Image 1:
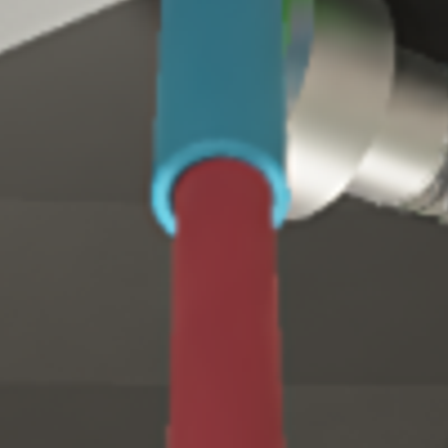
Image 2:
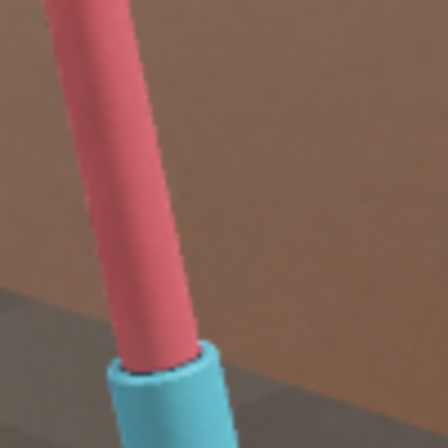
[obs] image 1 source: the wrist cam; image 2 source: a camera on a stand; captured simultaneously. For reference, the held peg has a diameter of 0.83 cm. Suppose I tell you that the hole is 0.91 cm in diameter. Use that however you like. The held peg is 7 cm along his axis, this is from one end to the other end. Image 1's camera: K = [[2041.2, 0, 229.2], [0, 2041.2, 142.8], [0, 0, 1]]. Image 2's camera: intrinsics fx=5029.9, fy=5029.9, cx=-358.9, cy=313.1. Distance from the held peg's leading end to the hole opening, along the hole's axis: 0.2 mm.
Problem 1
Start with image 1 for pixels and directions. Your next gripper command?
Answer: It's lined up and straight, so slide it straight in.

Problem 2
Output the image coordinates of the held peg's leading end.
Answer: (224, 199)

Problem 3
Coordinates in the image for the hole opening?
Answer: (221, 199)

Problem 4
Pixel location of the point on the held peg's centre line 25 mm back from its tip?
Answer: (225, 402)

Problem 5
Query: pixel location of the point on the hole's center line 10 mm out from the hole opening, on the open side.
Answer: (220, 274)

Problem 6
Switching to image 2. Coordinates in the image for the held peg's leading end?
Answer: (160, 356)

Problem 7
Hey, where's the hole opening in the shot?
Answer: (161, 358)

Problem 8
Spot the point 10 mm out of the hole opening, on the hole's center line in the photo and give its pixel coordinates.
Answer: (141, 269)

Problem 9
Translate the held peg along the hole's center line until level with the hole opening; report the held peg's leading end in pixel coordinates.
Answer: (160, 357)

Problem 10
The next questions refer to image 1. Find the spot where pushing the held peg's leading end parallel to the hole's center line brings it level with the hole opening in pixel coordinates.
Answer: (224, 197)
